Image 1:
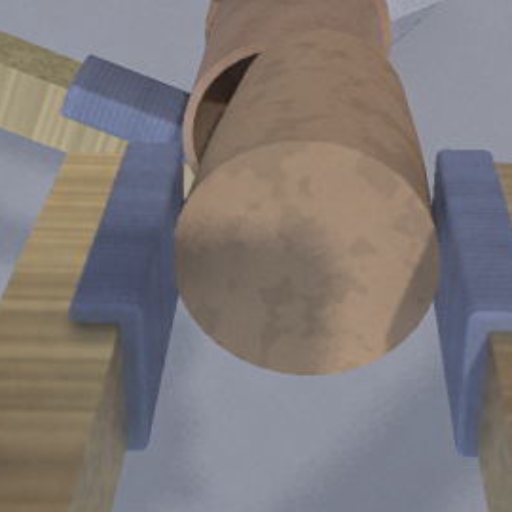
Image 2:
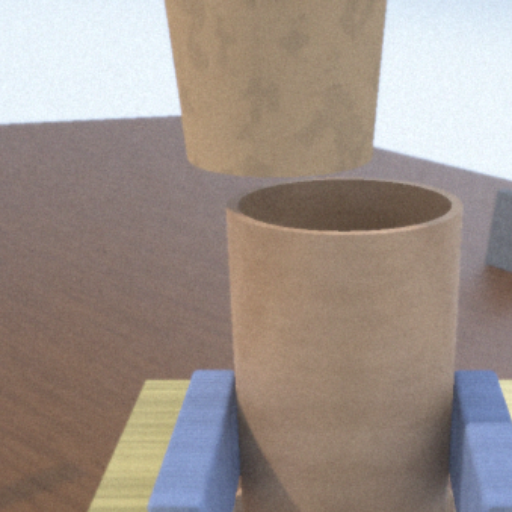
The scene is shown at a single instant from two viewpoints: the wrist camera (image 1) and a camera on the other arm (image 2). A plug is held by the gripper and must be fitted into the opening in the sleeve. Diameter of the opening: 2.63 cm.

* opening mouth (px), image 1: (286, 138)
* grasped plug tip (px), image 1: (321, 110)
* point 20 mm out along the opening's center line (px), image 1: (279, 203)
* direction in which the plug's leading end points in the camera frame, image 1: [0.03, -0.45, 0.89]
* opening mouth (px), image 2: (344, 202)
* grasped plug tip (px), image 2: (280, 155)
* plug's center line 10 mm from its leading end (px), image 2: (278, 69)
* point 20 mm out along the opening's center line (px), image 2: (344, 28)
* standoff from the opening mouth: 5 mm
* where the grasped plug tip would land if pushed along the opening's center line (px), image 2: (281, 198)
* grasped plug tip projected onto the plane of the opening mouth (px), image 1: (322, 96)

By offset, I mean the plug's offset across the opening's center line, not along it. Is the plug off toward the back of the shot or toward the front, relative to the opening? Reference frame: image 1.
Toward the front

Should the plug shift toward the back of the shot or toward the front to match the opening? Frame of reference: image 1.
Toward the back

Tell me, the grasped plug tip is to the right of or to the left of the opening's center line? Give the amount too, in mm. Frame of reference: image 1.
4 mm right

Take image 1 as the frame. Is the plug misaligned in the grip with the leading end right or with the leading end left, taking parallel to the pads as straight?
right
